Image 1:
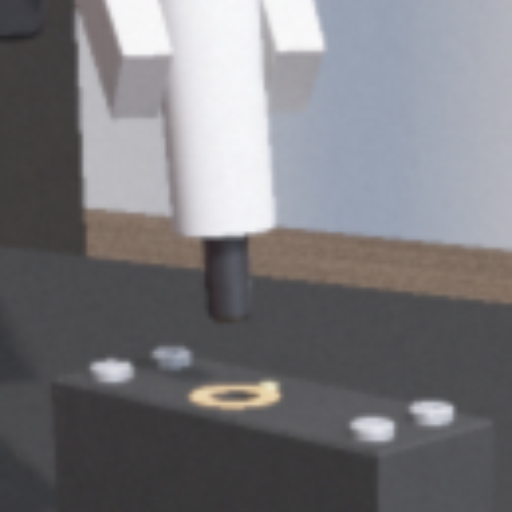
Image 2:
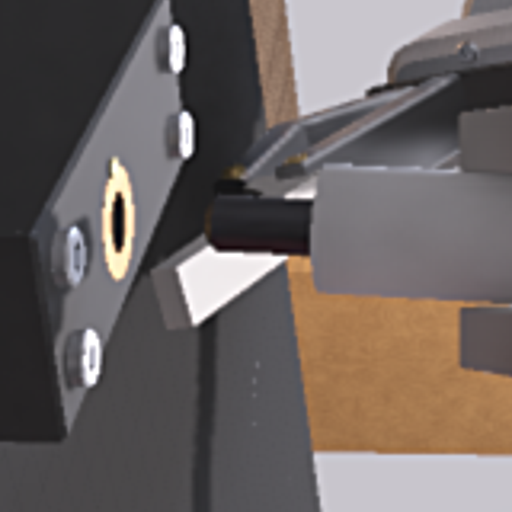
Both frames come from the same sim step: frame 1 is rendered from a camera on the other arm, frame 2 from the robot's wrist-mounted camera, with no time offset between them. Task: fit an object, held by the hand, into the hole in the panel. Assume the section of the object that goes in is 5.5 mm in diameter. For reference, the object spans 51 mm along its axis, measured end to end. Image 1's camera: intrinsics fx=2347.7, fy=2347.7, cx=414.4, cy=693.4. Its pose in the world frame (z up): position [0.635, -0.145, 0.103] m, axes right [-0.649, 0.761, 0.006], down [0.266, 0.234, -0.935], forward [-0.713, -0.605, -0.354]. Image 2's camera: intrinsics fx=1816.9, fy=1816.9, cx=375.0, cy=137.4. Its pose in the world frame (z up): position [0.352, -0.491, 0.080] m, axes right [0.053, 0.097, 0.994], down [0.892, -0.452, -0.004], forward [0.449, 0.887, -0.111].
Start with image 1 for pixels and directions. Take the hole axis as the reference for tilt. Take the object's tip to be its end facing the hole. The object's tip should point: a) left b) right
a
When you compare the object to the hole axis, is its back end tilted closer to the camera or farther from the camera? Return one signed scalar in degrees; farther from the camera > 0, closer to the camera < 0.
1.8
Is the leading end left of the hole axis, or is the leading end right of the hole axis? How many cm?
0.02 cm left
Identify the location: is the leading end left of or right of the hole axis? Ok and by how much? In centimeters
0.02 cm left
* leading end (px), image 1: (231, 320)
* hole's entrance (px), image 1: (235, 396)
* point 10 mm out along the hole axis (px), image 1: (233, 314)
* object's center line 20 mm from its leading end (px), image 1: (217, 150)
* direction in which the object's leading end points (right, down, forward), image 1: [0.06, 0.94, 0.33]
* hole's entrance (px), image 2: (118, 222)
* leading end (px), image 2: (209, 222)
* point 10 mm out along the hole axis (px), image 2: (220, 222)
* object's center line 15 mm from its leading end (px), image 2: (365, 230)
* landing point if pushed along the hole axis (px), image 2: (115, 222)
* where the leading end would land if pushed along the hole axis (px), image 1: (233, 394)
